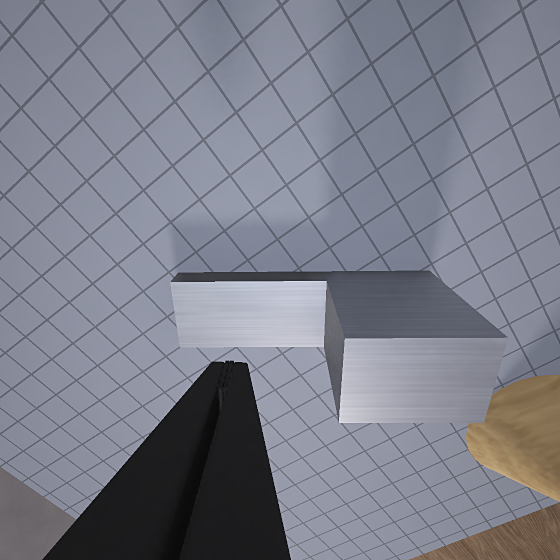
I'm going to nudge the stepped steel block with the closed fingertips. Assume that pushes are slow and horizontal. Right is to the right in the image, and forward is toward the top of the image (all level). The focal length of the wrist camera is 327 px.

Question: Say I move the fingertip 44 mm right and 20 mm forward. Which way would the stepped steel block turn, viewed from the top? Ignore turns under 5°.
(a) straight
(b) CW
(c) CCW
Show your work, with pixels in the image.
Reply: The push goes from (230, 378) to (351, 334).
In the image, it goes mostly right.
The center of mass is at (356, 328). Projected to the push's height, it's at (371, 366).
The push's line passes above the center of mass.
Pushing right, above the center of mass, turns it clockwise.
Answer: b
